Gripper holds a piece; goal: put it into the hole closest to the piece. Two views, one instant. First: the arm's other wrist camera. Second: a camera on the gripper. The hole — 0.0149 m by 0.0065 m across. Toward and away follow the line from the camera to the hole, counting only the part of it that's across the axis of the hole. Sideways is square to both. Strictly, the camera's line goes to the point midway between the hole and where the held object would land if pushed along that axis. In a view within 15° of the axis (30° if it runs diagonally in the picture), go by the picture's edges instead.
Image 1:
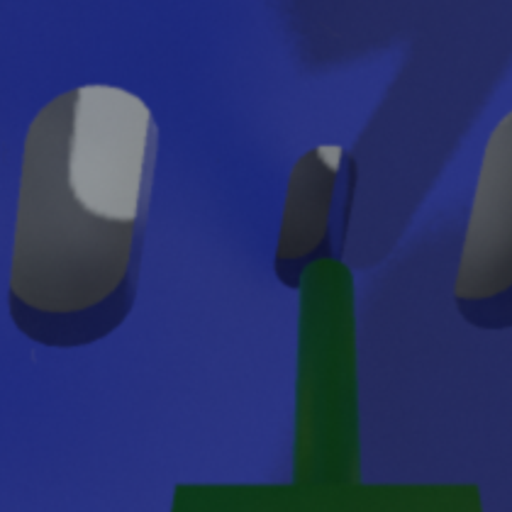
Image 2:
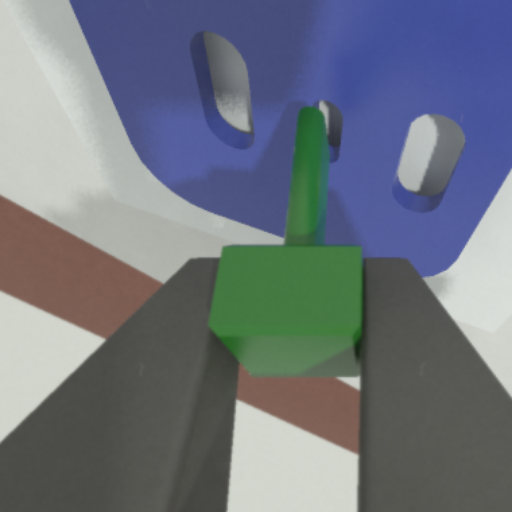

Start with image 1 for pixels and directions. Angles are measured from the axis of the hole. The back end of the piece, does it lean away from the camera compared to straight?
No
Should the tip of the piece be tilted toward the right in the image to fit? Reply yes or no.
no
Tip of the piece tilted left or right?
Right
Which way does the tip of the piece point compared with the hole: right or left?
Right
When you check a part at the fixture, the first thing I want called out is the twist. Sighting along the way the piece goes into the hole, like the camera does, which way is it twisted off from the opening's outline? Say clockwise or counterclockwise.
counterclockwise
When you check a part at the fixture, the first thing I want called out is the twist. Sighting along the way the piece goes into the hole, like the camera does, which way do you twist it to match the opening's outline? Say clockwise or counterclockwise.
clockwise
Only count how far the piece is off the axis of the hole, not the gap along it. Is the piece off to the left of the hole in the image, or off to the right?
It's off to the left.
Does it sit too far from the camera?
Yes.
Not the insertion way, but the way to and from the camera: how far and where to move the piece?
5 mm closer to the camera
